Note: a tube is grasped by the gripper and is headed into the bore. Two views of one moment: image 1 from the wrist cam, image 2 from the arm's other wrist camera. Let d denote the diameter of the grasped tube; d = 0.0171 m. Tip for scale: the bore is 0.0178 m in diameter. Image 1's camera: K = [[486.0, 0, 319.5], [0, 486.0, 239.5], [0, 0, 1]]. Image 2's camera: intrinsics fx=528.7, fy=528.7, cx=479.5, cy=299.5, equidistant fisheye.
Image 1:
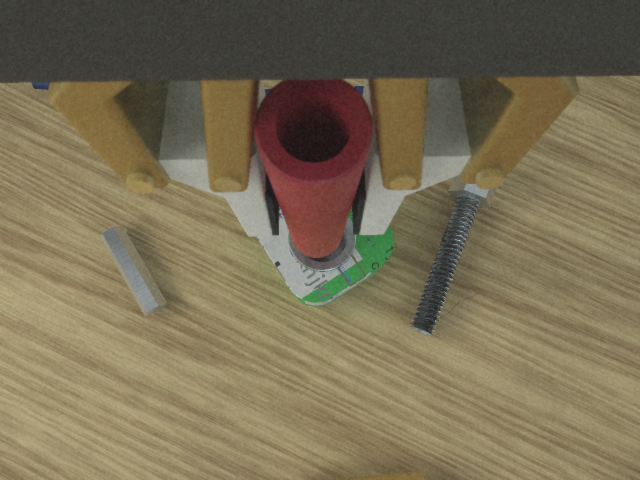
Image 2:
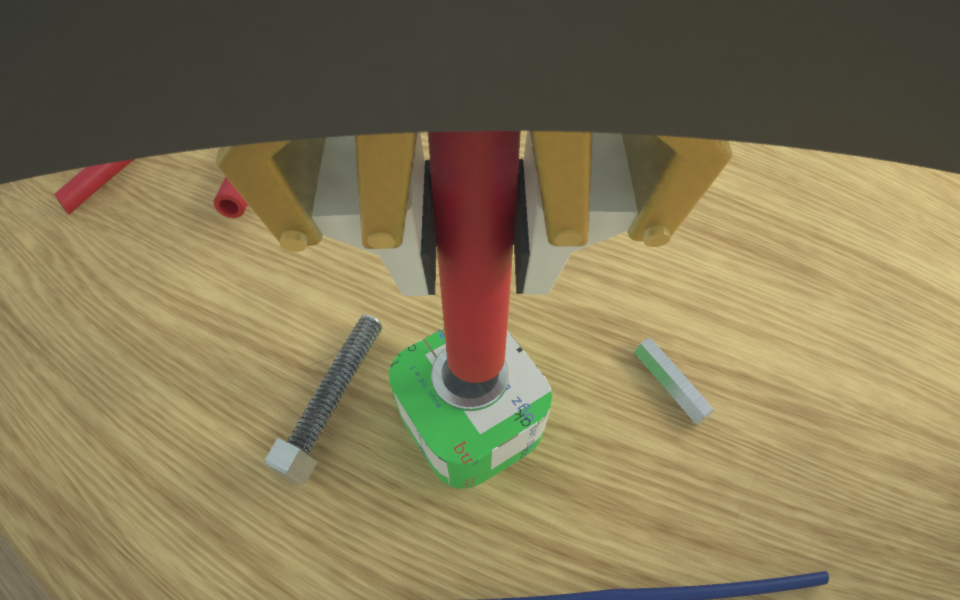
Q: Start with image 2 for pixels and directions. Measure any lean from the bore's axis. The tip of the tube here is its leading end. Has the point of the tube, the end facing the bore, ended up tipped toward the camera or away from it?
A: Toward the camera
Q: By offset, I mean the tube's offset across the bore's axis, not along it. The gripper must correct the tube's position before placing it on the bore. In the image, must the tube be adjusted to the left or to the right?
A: To the left
